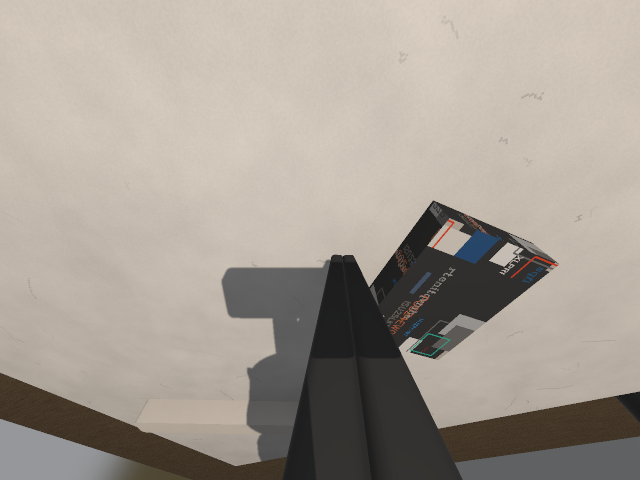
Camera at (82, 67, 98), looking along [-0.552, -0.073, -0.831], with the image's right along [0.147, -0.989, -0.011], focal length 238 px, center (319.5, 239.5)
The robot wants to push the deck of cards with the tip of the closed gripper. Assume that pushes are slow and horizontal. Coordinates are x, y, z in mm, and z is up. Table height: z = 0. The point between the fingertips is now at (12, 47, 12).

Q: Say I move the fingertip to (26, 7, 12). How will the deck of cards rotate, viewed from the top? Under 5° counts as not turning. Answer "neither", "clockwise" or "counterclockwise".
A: clockwise
